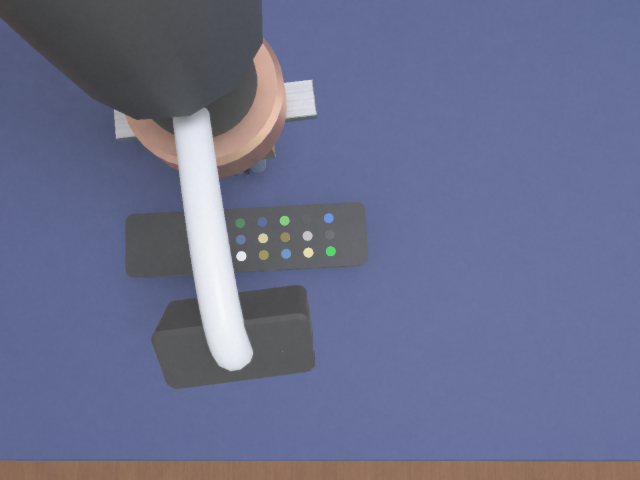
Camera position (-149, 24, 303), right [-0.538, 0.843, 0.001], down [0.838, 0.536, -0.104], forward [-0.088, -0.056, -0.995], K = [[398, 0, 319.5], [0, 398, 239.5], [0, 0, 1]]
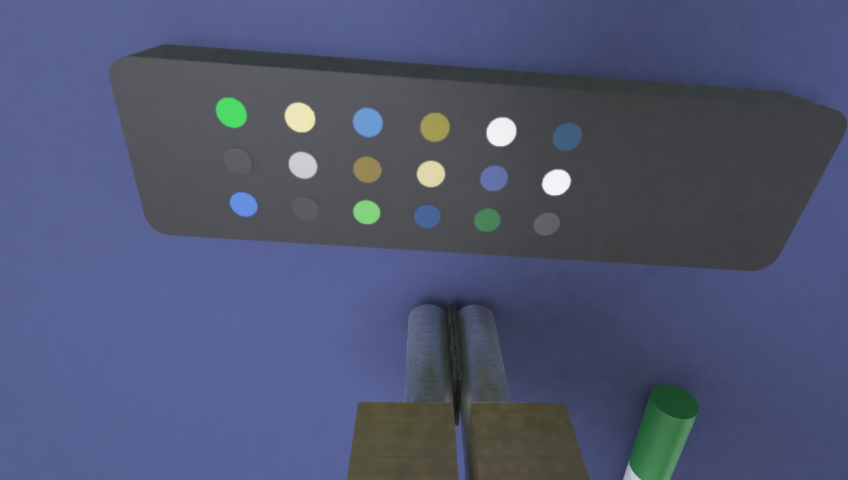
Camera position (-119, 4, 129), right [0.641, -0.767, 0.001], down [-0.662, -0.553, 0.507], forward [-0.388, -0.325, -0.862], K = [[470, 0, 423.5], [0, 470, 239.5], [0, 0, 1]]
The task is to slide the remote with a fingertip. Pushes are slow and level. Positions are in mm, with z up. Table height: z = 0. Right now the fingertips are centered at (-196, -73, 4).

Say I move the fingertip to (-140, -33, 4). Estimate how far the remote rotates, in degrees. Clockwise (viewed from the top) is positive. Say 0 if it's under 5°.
0
